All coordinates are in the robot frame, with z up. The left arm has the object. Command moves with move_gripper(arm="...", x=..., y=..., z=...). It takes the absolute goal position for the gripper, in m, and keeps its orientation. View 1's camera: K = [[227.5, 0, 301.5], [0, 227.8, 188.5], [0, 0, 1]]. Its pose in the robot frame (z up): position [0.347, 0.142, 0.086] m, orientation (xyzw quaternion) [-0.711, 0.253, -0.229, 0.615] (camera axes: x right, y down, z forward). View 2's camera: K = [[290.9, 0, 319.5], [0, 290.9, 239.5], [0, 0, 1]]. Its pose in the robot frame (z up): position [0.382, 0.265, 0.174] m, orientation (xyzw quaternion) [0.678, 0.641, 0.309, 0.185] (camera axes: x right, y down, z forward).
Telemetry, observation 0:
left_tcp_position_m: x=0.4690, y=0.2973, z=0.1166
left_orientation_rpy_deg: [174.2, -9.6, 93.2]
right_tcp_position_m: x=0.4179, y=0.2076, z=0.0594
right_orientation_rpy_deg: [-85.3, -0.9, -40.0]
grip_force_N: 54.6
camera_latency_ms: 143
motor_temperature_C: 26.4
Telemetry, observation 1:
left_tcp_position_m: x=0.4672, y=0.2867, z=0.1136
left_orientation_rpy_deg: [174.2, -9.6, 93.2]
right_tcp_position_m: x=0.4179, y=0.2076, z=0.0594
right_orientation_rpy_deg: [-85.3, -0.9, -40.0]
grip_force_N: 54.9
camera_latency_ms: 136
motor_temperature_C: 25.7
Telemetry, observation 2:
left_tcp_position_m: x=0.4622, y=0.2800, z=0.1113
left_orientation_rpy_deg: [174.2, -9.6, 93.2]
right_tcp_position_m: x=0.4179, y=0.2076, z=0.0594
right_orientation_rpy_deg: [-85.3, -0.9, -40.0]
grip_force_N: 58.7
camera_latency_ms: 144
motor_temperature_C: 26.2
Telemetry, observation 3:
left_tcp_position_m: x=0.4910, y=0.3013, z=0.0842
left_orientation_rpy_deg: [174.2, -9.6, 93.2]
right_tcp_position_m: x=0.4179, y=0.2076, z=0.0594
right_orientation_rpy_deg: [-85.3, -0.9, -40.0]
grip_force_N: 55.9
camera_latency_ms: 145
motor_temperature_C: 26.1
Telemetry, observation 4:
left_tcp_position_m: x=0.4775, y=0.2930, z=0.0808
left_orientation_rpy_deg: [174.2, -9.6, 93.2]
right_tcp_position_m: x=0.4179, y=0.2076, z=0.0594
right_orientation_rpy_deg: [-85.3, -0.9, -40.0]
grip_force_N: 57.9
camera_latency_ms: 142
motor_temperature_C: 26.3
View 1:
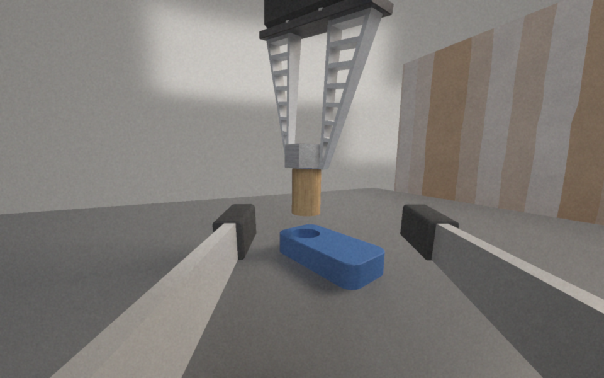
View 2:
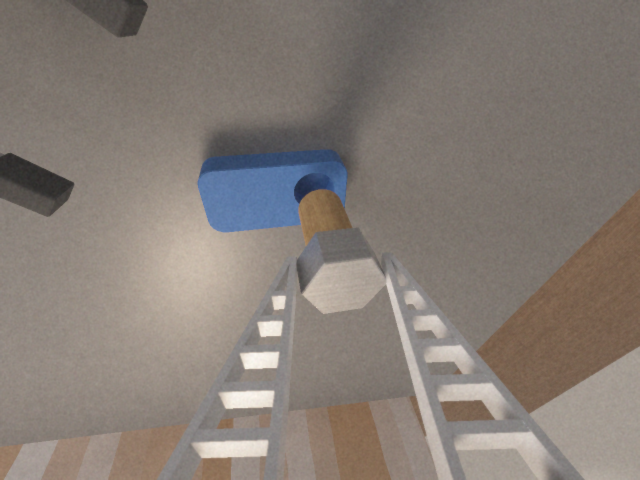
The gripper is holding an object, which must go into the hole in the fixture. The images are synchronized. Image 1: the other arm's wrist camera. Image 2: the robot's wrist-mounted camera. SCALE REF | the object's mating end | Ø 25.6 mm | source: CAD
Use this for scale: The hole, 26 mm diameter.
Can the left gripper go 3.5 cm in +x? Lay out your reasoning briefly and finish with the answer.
Now at x=0.4775, y=0.2930, z=0.0808
Move by x=0.0350, y=0.0000, z=0.0000
x: 0.4775 + 0.0350 = 0.5125
y: 0.2930 + 0.0000 = 0.2930
z: 0.0808 + 0.0000 = 0.0808
Answer: move_gripper(arm="left", x=0.5125, y=0.2930, z=0.0808)
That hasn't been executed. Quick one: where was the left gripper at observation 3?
x=0.4910, y=0.3013, z=0.0842
